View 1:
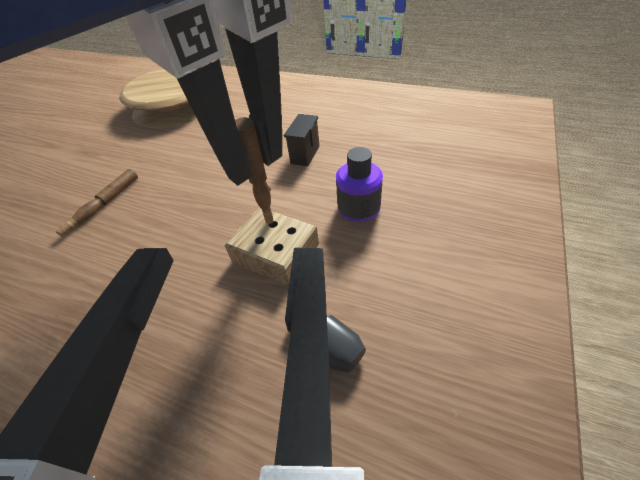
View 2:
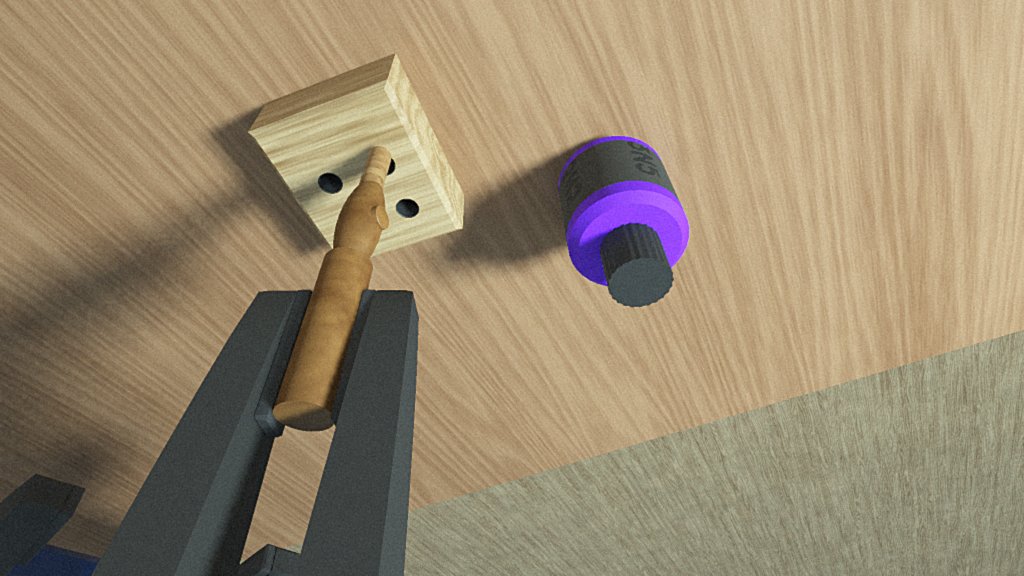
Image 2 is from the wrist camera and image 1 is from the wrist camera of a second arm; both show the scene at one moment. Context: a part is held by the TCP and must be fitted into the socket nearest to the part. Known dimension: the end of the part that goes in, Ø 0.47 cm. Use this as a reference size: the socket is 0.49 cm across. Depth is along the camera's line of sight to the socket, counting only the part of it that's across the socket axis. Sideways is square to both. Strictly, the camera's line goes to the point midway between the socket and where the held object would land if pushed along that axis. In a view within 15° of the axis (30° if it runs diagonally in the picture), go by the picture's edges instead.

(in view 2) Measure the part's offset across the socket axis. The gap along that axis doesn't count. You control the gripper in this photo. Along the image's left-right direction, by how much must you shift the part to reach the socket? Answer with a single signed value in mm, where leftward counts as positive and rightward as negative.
-1 mm

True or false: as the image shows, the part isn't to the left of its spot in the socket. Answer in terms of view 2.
False

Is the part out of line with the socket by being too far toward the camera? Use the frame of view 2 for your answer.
Yes

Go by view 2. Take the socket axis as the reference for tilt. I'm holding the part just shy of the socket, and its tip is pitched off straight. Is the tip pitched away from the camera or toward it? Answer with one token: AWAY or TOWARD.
TOWARD

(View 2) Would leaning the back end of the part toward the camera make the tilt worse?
No
